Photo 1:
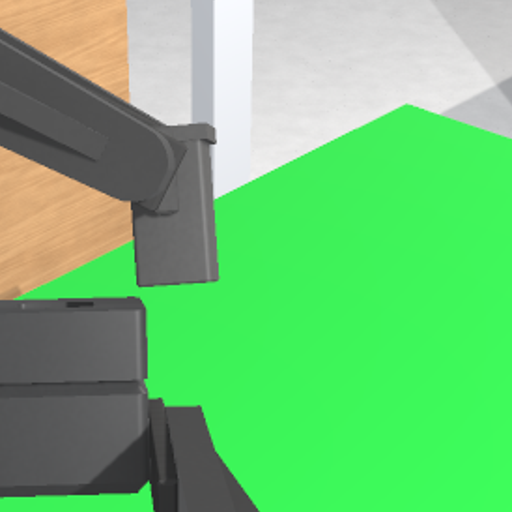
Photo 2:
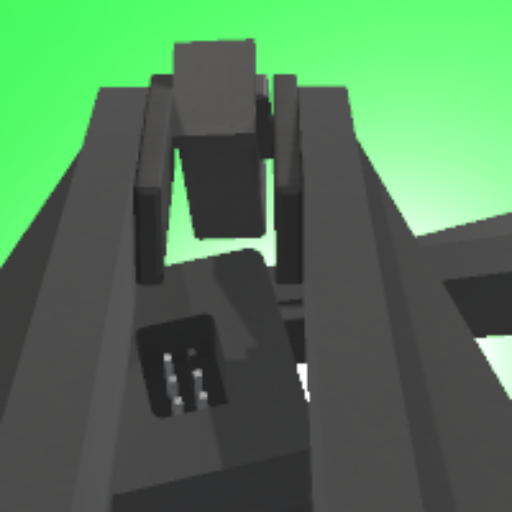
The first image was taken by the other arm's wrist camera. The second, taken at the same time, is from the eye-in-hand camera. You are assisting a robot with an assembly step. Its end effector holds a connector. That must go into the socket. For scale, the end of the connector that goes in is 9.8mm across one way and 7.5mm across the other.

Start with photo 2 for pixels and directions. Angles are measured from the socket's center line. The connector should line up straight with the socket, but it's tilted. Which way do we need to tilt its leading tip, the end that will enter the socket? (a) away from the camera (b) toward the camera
b
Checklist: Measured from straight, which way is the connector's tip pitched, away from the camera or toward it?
The tip is pitched 3° away from the camera.
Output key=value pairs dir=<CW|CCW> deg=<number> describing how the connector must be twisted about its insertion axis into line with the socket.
dir=CCW deg=14
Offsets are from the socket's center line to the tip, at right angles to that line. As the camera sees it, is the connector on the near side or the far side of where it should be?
the far side
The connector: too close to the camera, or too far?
Too far
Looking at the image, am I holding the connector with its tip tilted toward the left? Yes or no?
No
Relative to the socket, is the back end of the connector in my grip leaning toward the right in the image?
No
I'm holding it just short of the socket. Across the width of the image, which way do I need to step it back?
To the left.
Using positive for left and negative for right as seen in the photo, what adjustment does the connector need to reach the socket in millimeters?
+5.7 mm
